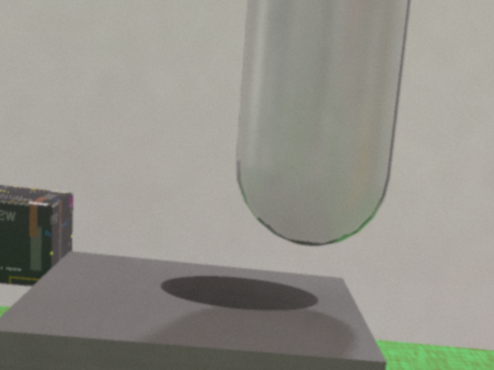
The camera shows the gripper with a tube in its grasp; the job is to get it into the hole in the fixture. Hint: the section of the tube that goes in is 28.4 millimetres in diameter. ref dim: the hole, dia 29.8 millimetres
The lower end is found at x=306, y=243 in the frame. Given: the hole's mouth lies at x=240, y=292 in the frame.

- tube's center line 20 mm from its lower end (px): x=317, y=134
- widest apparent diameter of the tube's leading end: 30 px
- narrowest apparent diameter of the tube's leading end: 4 px
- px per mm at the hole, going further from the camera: 1.1
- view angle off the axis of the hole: 78°
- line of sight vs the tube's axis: 82°
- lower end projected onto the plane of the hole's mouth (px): x=301, y=300
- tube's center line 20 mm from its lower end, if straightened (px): x=317, y=134

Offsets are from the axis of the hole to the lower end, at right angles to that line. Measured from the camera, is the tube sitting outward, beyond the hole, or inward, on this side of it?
Inward
